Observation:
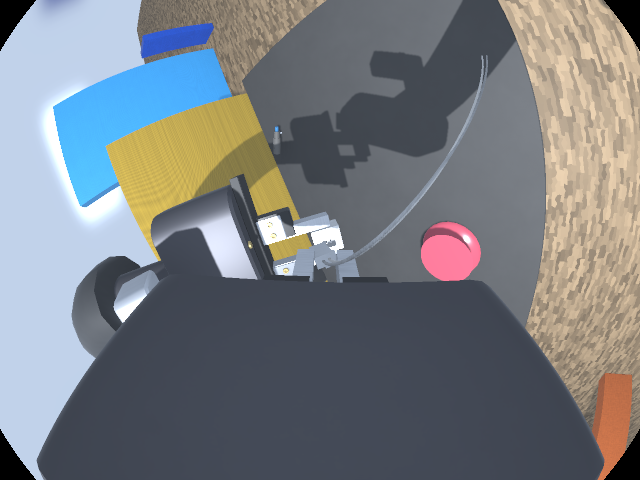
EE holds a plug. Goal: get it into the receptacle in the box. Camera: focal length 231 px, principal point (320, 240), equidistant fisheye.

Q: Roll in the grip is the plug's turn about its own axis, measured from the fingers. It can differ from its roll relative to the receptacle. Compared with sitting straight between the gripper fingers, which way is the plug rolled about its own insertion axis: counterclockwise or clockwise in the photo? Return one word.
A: counterclockwise
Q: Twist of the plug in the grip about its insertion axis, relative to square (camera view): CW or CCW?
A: CCW
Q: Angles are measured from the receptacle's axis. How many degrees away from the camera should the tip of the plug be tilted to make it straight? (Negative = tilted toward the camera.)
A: -7°
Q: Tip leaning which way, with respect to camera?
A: Away from the camera.
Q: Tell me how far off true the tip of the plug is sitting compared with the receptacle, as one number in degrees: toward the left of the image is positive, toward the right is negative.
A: 9°
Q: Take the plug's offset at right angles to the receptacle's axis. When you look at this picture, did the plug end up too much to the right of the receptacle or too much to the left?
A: left
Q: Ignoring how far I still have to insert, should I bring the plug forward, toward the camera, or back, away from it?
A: I should bring it back.
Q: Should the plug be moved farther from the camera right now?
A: Yes
